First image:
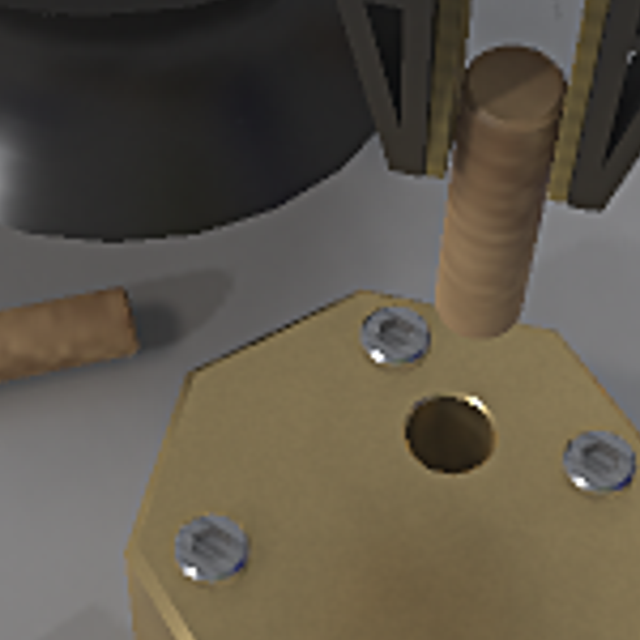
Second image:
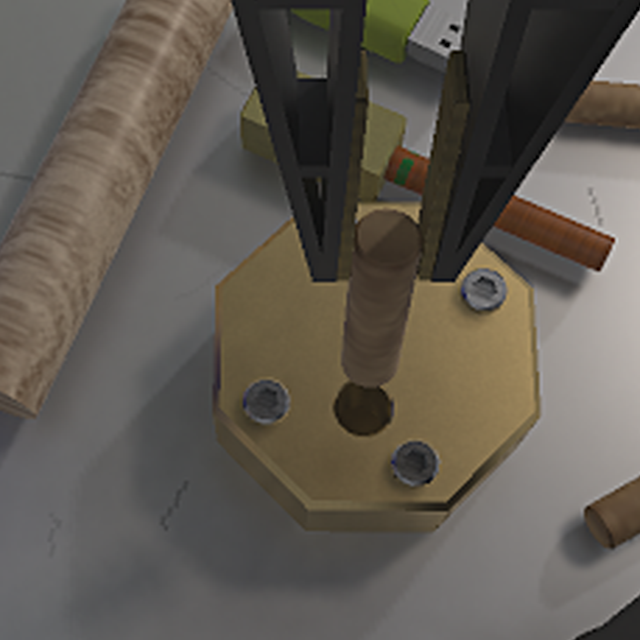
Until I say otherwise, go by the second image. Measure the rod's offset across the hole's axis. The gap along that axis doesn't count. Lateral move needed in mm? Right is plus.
0.6 mm

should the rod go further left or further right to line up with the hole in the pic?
further right

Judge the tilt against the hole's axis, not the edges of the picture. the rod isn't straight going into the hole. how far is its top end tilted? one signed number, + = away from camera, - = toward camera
+6°

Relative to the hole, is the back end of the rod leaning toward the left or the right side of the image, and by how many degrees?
Toward the left side, 2 degrees

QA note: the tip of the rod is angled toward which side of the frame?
Right

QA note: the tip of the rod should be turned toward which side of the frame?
Left
